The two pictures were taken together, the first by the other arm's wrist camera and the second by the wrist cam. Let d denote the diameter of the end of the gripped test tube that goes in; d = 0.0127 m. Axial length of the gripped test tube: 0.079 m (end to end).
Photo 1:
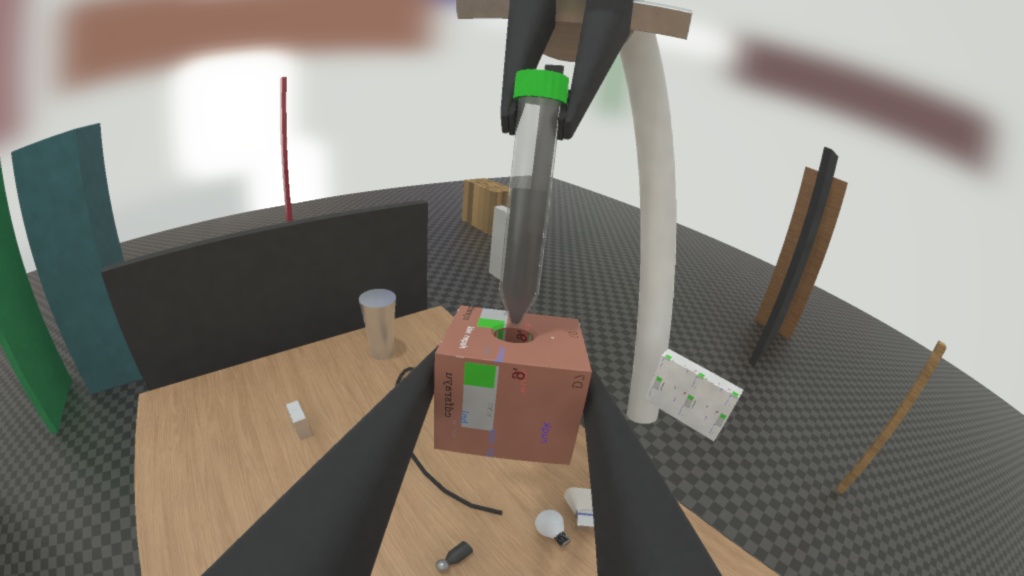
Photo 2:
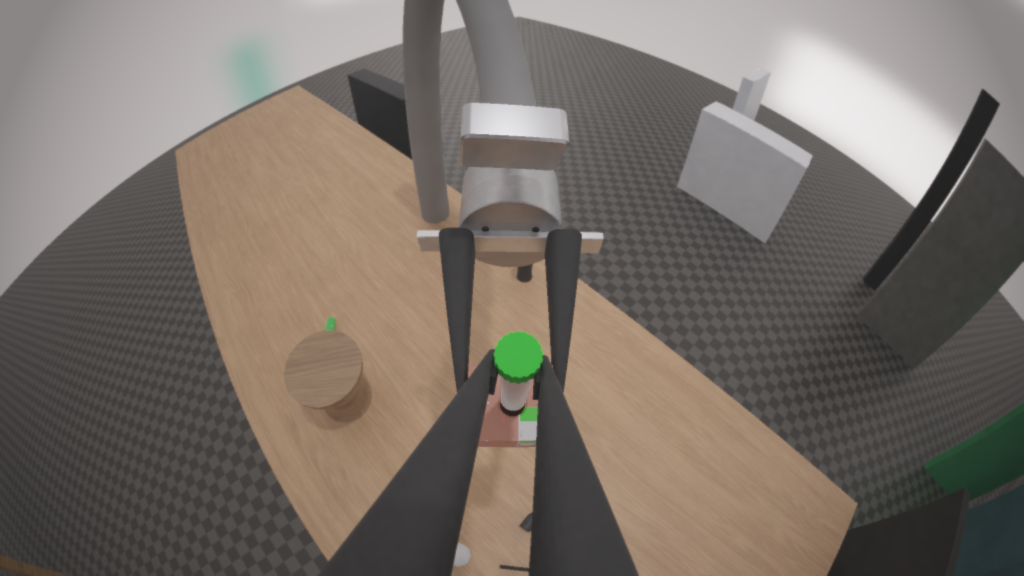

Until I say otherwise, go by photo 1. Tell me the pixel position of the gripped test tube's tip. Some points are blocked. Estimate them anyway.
[515, 324]
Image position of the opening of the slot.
[514, 332]
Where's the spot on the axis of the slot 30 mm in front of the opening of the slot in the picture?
[524, 243]
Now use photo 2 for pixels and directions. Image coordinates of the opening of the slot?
[512, 403]
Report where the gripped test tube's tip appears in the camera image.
[512, 402]
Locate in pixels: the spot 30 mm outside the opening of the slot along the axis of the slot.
[514, 390]
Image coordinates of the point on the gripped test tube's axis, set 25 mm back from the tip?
[514, 391]
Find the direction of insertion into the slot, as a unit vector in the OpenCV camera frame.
[-0.02, 0.47, 0.88]
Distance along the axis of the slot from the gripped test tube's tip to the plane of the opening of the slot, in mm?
3.0 mm
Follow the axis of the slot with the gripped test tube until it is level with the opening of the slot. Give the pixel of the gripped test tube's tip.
[512, 403]
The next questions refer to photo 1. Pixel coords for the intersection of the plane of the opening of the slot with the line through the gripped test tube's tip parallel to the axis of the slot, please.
[514, 332]
